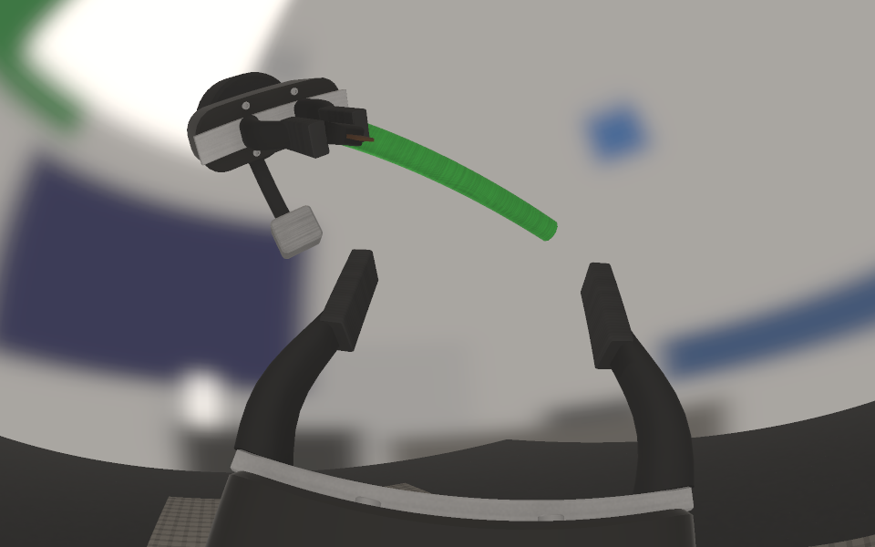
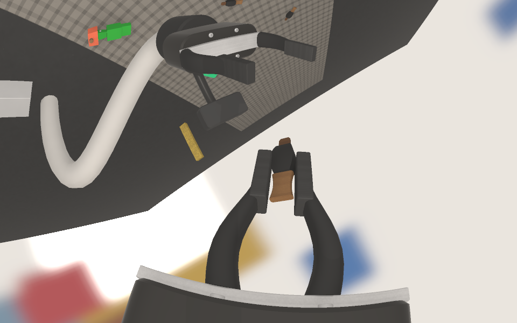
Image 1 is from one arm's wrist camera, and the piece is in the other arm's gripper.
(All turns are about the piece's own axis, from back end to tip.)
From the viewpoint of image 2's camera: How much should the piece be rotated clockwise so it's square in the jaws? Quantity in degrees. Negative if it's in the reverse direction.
+20

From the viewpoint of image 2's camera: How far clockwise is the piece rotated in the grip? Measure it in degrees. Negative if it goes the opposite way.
-20

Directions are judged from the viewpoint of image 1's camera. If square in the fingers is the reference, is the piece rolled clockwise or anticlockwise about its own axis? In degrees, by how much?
20° clockwise
